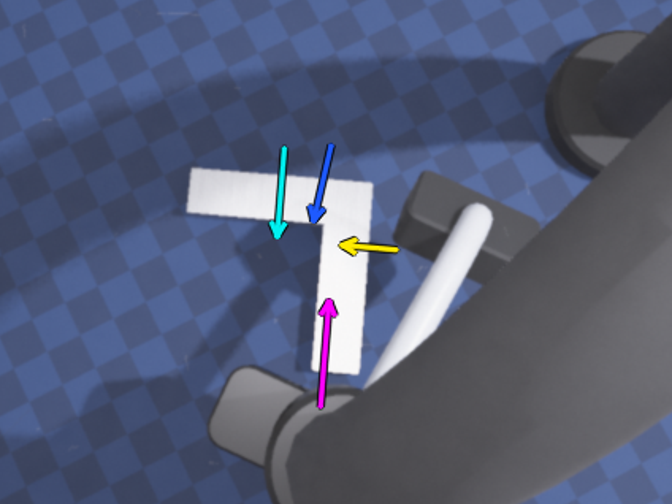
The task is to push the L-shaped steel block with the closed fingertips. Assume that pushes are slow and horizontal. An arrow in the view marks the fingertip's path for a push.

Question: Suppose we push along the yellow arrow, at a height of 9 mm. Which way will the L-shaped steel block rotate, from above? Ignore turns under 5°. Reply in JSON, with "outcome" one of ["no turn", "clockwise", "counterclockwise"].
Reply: {"outcome": "no turn"}

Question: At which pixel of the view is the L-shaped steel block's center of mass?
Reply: [306, 243]

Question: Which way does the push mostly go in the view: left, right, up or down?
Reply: left

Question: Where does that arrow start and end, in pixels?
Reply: From [396, 249] to [342, 245]
